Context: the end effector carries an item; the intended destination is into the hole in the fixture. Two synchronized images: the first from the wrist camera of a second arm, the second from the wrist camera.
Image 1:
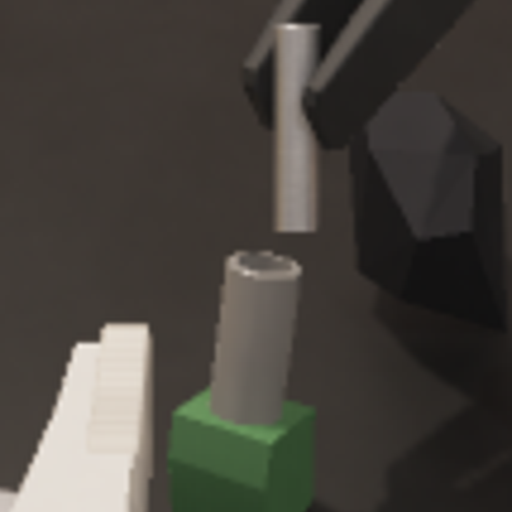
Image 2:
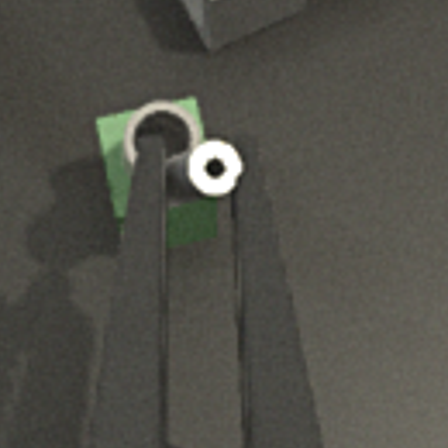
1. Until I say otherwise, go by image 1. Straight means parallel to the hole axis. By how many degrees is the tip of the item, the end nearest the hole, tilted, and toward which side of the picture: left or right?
7° to the right

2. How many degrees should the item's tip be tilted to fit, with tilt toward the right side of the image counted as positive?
-7°

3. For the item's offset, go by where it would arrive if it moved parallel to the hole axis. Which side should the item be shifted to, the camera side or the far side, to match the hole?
The camera side, 6.0 mm.

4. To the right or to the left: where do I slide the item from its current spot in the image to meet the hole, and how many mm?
To the left, 4.0 mm

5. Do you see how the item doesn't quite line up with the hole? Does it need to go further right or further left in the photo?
It needs to go further left.

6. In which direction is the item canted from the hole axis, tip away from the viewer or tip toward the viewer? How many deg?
Toward, 6°

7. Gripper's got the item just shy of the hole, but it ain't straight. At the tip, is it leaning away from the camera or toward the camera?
Toward

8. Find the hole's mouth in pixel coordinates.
(264, 263)

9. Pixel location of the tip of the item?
(296, 229)

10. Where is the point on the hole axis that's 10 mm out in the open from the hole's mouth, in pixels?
(273, 199)

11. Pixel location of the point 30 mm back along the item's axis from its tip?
(297, 28)

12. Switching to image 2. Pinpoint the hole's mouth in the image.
(162, 139)

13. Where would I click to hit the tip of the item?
(164, 186)

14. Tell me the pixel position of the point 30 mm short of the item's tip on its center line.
(214, 168)

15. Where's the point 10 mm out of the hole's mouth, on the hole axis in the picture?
(165, 131)

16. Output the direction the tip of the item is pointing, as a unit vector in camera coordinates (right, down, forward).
[-0.22, 0.08, 0.97]

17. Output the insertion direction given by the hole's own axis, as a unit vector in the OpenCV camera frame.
[-0.06, 0.09, 0.99]

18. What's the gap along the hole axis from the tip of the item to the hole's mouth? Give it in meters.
0.0042 m

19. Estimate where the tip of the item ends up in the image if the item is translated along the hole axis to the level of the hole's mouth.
(163, 188)

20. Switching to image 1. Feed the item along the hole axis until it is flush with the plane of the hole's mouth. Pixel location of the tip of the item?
(292, 255)
